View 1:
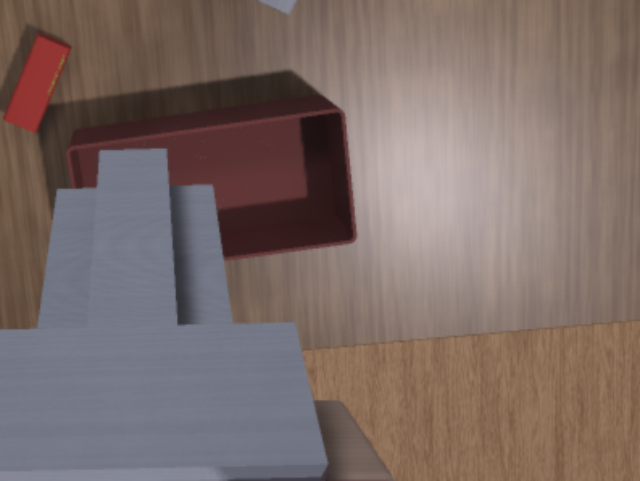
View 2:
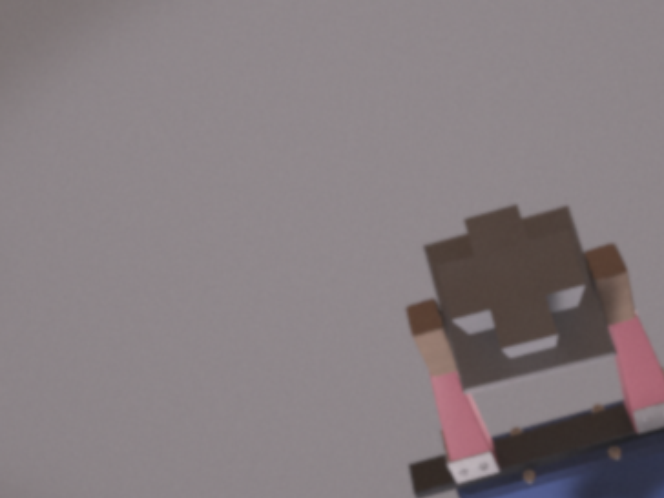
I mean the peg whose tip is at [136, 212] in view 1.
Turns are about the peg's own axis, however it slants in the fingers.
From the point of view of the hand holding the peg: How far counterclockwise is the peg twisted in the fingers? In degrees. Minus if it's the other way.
2
